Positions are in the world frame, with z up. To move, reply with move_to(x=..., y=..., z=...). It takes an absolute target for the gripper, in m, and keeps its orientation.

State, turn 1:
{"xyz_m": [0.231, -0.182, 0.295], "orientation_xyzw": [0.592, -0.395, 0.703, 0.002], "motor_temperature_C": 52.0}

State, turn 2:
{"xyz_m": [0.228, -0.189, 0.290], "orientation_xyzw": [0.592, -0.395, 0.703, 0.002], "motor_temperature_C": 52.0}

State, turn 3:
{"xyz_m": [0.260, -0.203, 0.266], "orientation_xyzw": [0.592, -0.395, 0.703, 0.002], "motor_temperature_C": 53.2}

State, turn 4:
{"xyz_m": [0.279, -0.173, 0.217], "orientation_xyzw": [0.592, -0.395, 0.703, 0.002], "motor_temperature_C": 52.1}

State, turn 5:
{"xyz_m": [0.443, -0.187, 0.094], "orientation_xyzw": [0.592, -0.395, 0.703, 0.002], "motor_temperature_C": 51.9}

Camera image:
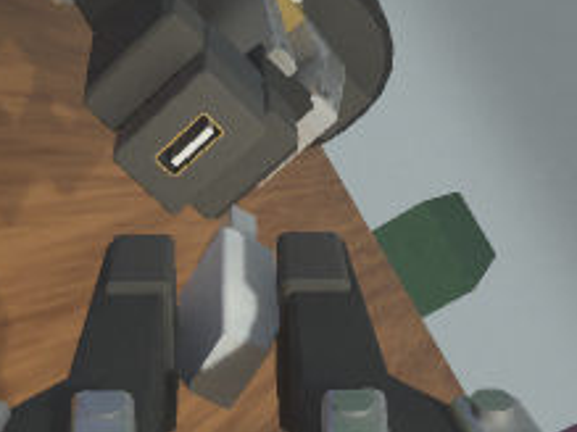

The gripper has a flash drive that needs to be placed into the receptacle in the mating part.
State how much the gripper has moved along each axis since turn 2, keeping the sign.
[0.215, 0.002, -0.196]
